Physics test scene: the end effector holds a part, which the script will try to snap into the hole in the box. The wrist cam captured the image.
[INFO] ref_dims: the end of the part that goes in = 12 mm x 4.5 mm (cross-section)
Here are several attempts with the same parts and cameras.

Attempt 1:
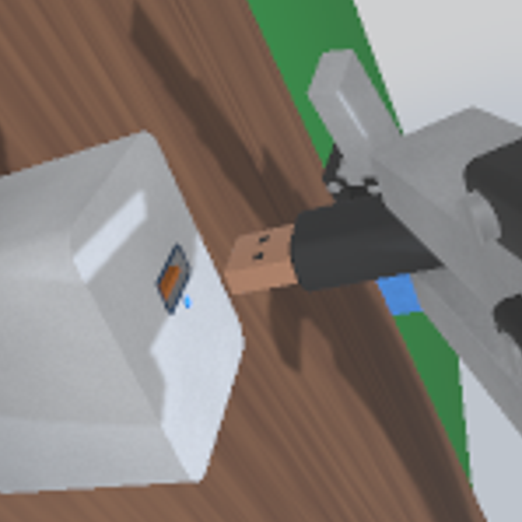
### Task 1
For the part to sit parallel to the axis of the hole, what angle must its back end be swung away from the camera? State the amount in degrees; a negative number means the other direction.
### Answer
0.0

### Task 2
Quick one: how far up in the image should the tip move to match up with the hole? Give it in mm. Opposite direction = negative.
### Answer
0.0

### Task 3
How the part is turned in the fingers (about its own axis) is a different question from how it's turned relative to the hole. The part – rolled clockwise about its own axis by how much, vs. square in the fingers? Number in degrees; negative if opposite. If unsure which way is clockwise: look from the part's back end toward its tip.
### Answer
0.0

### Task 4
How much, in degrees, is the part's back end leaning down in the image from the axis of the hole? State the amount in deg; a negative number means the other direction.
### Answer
0.0
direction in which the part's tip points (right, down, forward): [-0.85, 0.21, 0.49]
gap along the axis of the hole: 11.6 mm

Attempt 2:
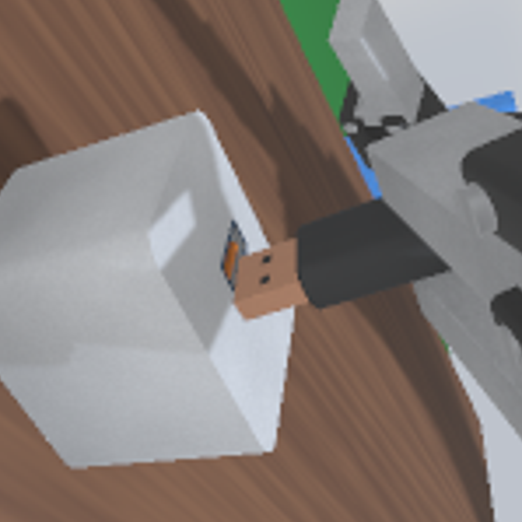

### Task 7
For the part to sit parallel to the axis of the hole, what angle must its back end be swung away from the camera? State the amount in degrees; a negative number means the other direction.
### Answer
-0.2

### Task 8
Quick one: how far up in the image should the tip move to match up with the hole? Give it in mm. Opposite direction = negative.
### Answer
5.9

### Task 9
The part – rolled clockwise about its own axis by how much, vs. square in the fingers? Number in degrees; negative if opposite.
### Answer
-8.0

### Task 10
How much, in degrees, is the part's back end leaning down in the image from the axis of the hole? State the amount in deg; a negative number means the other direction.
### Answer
-6.8
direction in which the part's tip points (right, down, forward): [-0.82, 0.33, 0.47]
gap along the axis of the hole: 2.7 mm

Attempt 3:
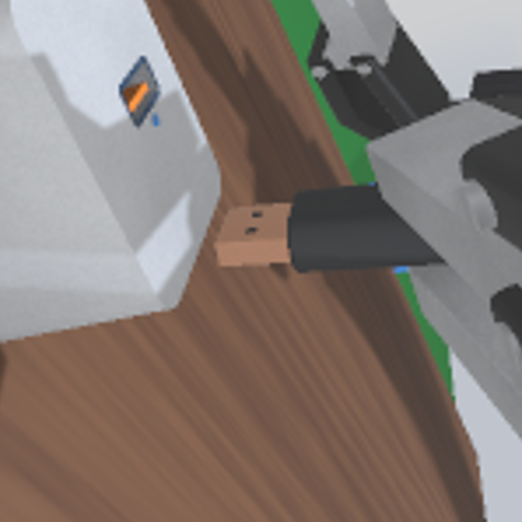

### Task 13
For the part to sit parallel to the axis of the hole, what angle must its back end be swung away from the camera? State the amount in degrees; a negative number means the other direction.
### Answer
-3.6

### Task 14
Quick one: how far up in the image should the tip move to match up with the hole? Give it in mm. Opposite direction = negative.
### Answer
26.5

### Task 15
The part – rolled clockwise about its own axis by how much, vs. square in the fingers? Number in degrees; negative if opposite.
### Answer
0.0

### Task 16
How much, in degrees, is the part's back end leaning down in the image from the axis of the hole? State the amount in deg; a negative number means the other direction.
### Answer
8.8
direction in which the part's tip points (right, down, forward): [-0.91, 0.08, 0.41]
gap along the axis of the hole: 3.3 mm

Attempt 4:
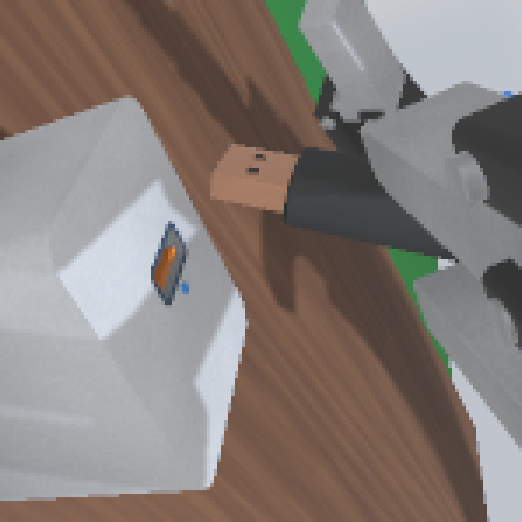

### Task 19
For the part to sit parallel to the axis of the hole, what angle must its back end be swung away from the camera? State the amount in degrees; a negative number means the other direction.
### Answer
-9.0

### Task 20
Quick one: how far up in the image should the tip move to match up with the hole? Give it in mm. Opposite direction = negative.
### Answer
-12.5

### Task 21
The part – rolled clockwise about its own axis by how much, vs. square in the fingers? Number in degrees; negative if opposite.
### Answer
3.3

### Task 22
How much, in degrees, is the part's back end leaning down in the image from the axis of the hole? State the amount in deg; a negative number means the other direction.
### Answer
25.8
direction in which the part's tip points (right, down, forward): [-0.92, -0.22, 0.31]
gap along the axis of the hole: 8.6 mm

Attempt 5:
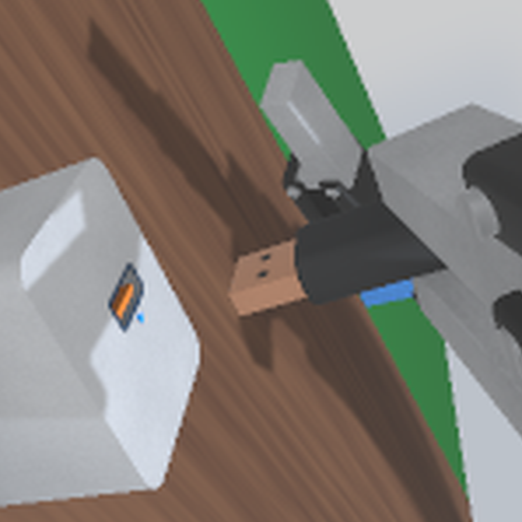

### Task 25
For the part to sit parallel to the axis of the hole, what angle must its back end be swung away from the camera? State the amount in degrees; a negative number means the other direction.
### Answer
-1.3

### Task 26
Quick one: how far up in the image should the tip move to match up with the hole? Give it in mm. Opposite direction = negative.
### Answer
3.1

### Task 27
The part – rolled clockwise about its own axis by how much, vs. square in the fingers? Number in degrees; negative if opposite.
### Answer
0.8

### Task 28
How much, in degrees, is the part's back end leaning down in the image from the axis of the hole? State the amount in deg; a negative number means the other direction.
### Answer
-3.5
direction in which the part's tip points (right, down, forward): [-0.84, 0.31, 0.44]
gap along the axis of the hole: 23.3 mm

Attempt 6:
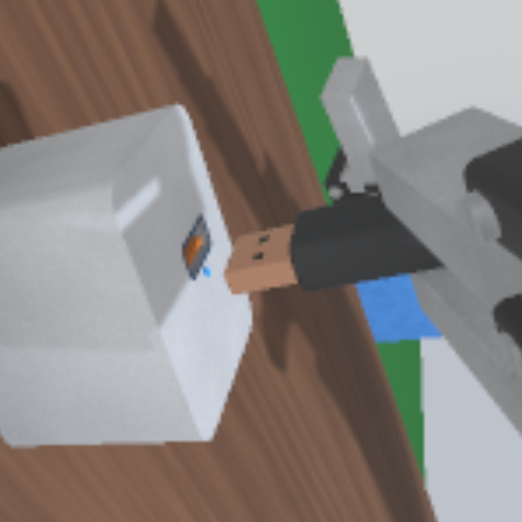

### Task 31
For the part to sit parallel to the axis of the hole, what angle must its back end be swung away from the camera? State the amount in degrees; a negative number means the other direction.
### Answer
2.1

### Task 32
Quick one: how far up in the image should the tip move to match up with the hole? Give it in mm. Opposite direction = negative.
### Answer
4.2

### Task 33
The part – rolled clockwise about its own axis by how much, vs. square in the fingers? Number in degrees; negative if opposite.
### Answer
0.0

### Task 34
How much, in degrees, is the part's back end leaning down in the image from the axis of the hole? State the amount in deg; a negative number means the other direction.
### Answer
-3.8
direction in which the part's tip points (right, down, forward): [-0.85, 0.21, 0.49]
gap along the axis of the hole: 9.0 mm
